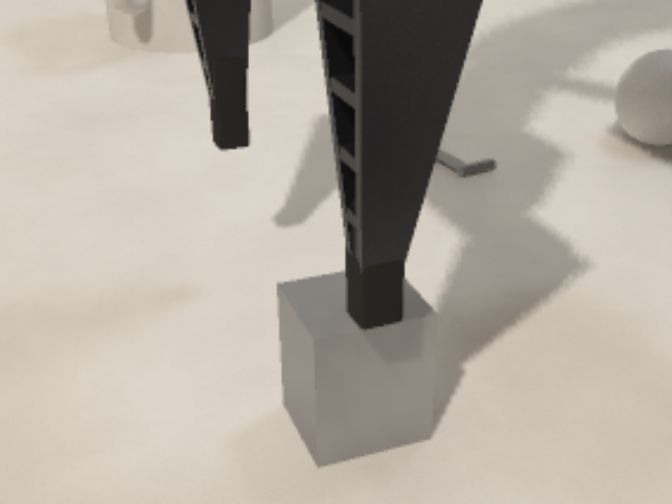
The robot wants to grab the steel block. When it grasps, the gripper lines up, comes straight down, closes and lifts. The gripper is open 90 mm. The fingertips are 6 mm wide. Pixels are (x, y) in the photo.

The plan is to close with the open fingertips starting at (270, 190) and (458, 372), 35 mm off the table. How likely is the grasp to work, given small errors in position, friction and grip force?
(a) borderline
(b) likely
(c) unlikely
c
